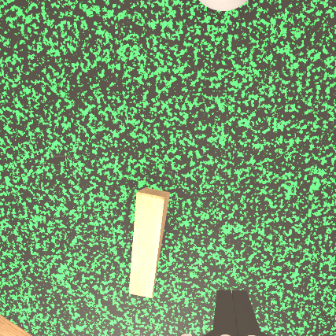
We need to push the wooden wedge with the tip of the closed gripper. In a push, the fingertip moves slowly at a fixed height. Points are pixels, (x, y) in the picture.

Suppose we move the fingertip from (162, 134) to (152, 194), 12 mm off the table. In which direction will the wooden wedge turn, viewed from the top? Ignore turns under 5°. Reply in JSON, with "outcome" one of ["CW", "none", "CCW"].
{"outcome": "none"}
